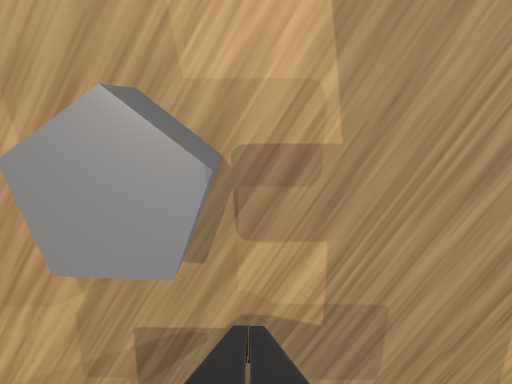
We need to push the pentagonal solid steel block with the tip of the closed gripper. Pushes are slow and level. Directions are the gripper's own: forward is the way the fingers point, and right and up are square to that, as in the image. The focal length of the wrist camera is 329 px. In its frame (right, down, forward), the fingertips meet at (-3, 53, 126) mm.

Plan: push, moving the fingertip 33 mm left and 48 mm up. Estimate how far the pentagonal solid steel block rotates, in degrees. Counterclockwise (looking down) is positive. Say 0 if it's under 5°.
0
